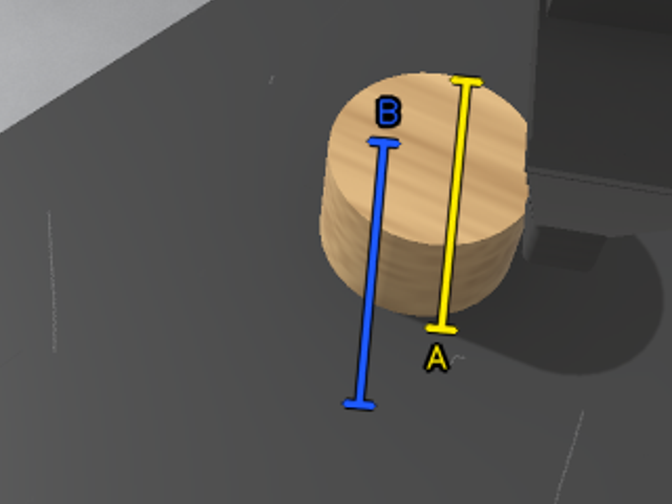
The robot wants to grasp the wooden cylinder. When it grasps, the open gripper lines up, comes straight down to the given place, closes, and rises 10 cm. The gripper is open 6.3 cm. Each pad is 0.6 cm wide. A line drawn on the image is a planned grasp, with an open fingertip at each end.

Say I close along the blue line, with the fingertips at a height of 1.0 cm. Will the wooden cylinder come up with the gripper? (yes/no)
no
